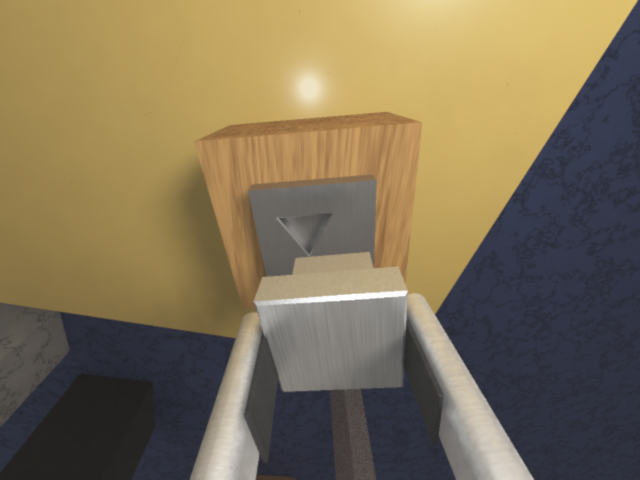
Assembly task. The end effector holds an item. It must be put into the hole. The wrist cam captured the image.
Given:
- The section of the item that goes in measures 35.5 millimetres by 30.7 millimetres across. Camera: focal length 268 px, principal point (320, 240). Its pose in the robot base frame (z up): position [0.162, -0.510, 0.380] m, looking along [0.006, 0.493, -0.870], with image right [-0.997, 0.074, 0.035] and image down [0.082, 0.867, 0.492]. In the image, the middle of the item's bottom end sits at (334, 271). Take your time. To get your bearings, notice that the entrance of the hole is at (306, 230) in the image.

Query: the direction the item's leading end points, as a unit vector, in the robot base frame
[-0.07, 0.00, -1.00]
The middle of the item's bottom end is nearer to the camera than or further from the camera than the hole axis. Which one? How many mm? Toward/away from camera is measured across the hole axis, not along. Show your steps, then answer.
Leading end at (334, 271), hole at (306, 230)
Gap along the axis ≈ 57.9 mm
Pushed straight in, it lands at (327, 221)
Its miss has a component of 7.7 px nearer to the camera
Scale that way ≈ 1.29 px/mm
Offset = 7.7 / 1.29 = 6.0 mm
Answer: Nearer, 6.0 mm
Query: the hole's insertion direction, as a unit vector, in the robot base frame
[0.00, 0.00, -1.00]
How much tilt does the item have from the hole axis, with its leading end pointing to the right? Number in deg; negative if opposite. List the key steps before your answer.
Leading end at (334, 271)
30 mm back along its center line: (335, 315)
If it were straight, that would be at (340, 315)
The difference has a component of 5.1 px to the left
At about 2.49 px/mm, that's 5.1 / 2.49 = 2.0 mm
Its rear end leans asin(2.0 / 30) = 4° that way, so its leading end points to the right
Answer: +4
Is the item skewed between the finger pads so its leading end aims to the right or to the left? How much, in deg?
Right, 4 degrees
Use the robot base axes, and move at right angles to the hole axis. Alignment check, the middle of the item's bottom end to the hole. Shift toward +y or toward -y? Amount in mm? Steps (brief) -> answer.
Move to the right ≈ -14.7 mm, along [-1.00, 0.03, 0.00]
Move further from the camera ≈ 5.9 mm, along [0.03, 1.00, 0.00]
y: -14.7 × 0.03 + 5.9 × 1.0 = 5.5 mm
Answer: +y, 5.5 mm
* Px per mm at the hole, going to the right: 1.4
